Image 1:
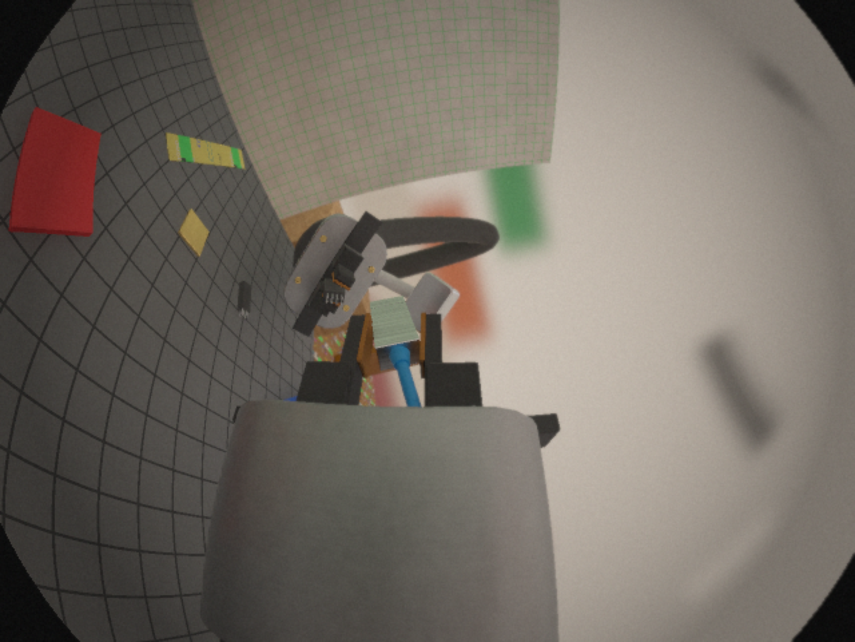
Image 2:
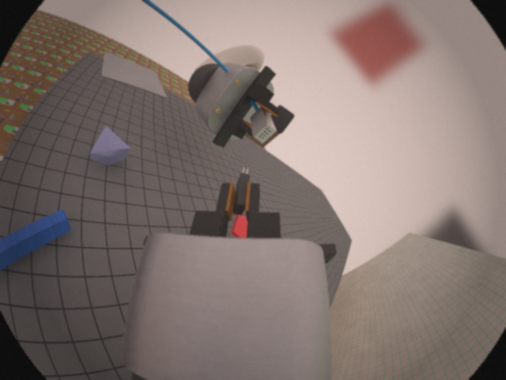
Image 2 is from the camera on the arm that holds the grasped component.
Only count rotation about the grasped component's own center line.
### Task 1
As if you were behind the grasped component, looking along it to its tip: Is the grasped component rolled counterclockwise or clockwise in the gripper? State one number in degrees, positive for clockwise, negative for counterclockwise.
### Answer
+23

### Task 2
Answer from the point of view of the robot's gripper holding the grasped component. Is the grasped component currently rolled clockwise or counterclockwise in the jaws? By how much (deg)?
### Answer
Clockwise, 23°
